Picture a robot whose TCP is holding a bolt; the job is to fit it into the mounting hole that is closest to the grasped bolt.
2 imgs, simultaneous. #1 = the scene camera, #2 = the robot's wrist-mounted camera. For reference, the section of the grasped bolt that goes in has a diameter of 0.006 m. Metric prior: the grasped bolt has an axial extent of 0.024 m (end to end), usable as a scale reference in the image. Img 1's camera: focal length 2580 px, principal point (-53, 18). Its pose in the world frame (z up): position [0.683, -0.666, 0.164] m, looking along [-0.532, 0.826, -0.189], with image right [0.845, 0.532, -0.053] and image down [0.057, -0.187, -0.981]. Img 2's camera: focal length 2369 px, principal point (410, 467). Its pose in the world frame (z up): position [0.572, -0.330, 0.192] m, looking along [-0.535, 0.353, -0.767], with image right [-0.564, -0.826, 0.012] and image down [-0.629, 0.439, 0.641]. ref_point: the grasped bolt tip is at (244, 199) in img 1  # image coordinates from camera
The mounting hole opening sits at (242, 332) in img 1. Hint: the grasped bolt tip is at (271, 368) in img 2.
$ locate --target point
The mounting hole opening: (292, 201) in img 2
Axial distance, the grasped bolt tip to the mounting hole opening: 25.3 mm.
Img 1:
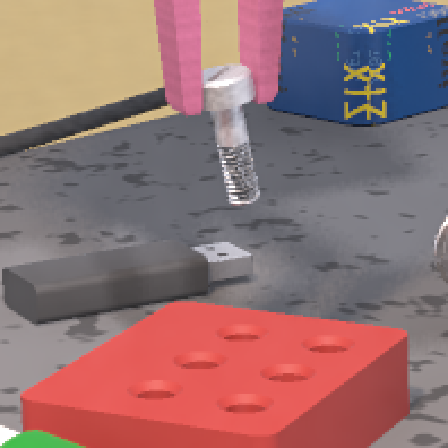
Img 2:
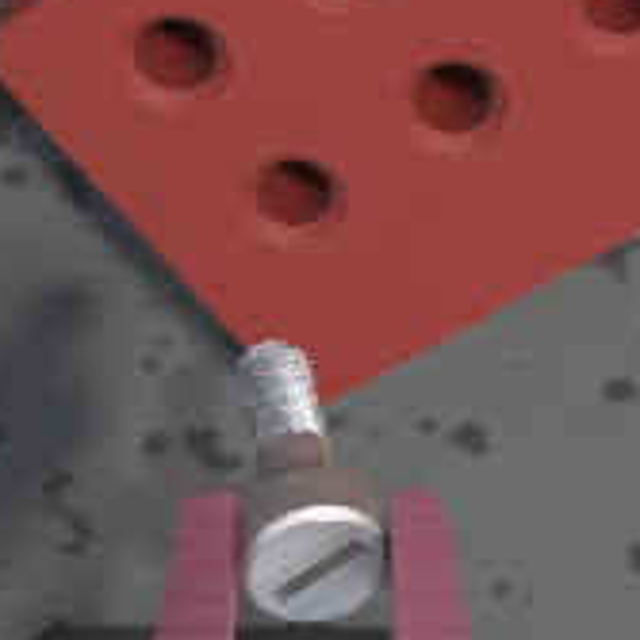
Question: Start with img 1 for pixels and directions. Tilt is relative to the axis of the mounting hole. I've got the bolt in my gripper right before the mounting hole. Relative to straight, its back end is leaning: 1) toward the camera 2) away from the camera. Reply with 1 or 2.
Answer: 1
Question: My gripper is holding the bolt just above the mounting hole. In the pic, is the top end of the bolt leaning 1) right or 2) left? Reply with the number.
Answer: 2
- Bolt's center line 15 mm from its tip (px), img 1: (229, 121)
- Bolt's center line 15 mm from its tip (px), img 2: (299, 489)
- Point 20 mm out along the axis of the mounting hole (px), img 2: (286, 336)
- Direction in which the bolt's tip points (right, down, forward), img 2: [-0.18, -0.64, 0.75]
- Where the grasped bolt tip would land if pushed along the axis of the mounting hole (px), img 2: (281, 195)
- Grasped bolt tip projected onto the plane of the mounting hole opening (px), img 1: (248, 332)
